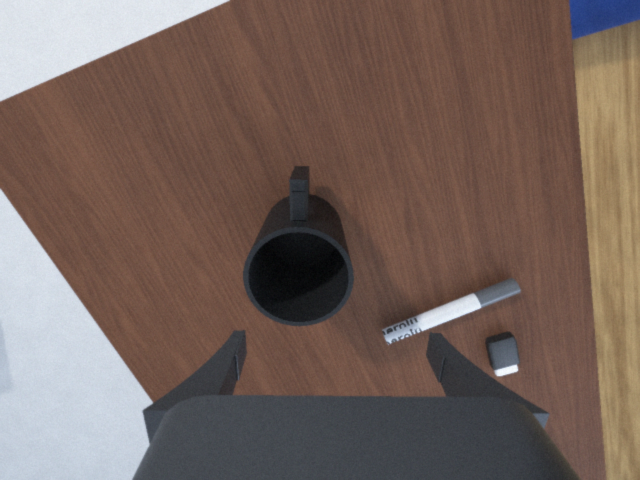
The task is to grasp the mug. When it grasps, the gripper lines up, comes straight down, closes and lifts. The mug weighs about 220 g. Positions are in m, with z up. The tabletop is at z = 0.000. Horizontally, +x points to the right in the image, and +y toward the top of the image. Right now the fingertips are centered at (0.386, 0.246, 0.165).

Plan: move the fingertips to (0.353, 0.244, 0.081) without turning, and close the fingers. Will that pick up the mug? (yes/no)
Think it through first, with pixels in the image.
Open fingertips: (223, 269) and (344, 271)
Their height above the table: 0.081 m
Way in: a finger hits the mug at (347, 287).
Answer: no

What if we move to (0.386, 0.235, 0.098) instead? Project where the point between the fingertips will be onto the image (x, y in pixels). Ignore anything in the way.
(330, 292)

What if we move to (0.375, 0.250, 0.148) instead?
(314, 314)

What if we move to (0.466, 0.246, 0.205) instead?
(556, 408)

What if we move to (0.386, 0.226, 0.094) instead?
(330, 301)

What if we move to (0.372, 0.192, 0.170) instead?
(310, 432)

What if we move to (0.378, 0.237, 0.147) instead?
(320, 334)

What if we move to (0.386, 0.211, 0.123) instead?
(332, 345)
